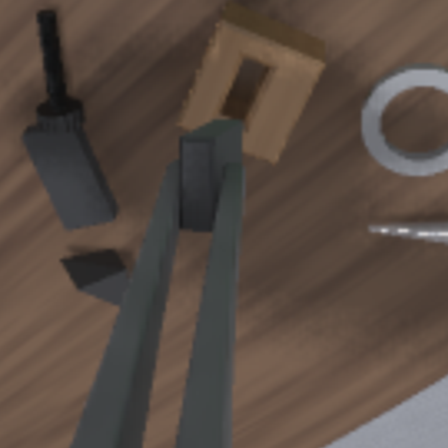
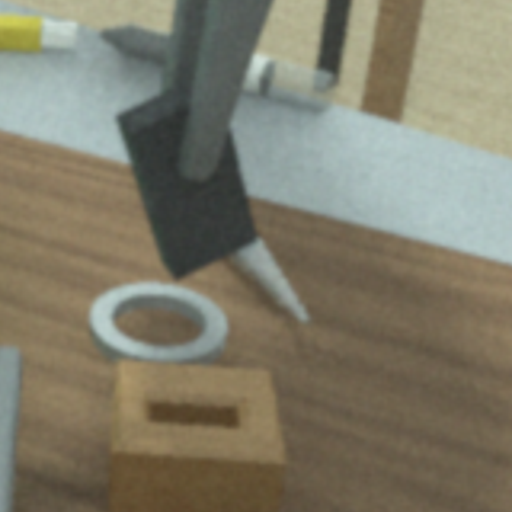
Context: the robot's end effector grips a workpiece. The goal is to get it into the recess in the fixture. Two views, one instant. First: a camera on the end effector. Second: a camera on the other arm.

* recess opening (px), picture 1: (243,93)
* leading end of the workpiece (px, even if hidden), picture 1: (228,158)
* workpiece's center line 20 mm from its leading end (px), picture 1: (212,171)
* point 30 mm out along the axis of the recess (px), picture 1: (232,147)
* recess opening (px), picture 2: (195,409)
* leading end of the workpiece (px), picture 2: (210,255)
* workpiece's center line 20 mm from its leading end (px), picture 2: (187,174)
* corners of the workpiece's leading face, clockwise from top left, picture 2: (167,266), (241,230), (253,243), (178,280)
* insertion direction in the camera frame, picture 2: [-0.06, 0.91, 0.42]
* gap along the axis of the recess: 36.8 mm
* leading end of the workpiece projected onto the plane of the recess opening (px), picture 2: (191,410)
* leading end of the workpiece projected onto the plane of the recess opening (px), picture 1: (243,90)
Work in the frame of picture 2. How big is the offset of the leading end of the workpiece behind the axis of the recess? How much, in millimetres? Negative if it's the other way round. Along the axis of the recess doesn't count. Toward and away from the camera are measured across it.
-0.5
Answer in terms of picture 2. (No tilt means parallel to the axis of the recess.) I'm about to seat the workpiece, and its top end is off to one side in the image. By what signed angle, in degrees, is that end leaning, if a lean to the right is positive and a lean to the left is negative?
-17°
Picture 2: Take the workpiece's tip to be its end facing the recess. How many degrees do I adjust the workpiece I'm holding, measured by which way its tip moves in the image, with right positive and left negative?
-17°
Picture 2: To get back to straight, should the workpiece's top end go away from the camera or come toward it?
Away
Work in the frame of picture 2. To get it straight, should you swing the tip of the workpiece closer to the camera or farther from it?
closer
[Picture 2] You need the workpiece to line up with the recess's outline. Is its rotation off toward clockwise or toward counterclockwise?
It's off toward counterclockwise.
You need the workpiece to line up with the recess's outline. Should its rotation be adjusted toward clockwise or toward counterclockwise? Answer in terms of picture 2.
It should be adjusted toward clockwise.
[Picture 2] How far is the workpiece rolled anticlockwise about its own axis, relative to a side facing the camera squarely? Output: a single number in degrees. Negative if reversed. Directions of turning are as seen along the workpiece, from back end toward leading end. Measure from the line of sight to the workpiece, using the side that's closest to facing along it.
16
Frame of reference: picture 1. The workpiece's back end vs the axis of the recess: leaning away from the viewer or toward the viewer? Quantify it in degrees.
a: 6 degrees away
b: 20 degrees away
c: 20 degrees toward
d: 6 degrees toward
c
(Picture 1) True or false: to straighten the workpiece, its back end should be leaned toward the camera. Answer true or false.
false
